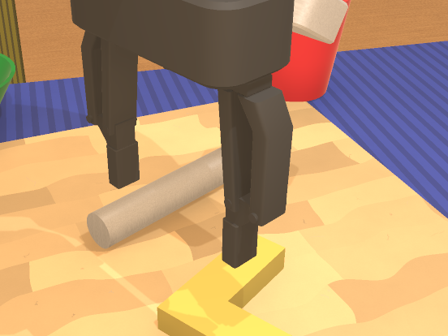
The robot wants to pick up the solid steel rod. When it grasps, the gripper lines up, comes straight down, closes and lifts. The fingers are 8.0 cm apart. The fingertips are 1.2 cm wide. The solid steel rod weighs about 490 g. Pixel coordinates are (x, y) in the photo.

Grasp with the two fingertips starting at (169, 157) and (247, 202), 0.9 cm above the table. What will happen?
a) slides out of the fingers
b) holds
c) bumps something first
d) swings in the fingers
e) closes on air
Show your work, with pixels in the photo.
Way in: clear.
The fingers overlap it by 1.6 cm from their tips.
Width at the pads: 2.4 cm
Once gripped, the pads press on it head-on.
Weight: about 490 g
Center of mass: (177, 189), 2.7 cm horizontally from the middle of where it's gripped
The pads can hold that.
Answer: b
